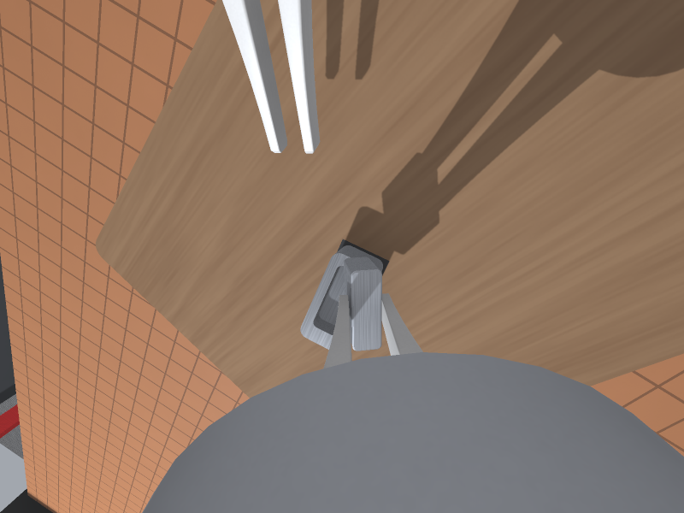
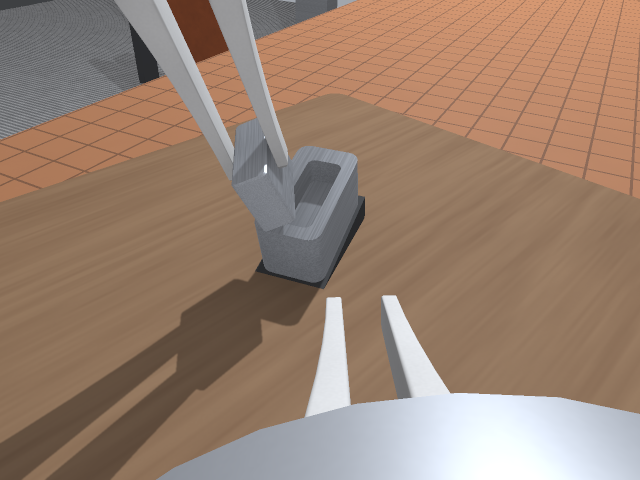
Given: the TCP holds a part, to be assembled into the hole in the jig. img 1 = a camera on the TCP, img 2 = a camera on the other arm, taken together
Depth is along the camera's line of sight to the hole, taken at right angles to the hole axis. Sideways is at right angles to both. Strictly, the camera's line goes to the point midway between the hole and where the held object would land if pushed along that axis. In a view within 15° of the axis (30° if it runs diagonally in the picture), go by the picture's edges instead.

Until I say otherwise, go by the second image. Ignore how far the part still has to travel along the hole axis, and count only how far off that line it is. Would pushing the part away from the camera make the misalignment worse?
No

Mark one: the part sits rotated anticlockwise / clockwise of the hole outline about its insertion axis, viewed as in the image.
anticlockwise

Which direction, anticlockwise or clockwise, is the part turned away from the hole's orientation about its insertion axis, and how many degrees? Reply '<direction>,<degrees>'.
anticlockwise,25

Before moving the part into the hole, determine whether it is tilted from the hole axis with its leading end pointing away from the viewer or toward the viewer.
Toward

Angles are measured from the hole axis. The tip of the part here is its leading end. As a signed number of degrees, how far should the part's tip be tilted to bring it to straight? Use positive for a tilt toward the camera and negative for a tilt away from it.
-3°

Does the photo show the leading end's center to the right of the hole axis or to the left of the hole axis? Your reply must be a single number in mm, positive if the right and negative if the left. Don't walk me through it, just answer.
-12.5

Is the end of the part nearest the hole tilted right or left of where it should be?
right
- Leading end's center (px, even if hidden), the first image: [357, 292]
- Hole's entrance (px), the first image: [337, 301]
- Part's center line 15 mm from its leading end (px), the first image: [363, 303]
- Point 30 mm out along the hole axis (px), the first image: [323, 323]
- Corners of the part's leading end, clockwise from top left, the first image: [344, 259], [368, 257], [369, 324], [346, 326]
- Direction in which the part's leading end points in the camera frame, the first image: [-0.13, -0.23, 0.97]
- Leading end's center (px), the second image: [278, 194]
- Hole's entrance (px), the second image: [310, 191]
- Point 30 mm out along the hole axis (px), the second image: [303, 131]
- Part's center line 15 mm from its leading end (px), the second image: [261, 167]
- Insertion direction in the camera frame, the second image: [0.06, 0.68, 0.73]
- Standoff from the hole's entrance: 6.9 mm
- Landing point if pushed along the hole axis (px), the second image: [281, 207]
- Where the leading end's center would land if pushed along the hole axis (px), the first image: [359, 288]

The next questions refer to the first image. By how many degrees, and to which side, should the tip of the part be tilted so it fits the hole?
17° to the right

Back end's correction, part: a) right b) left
b
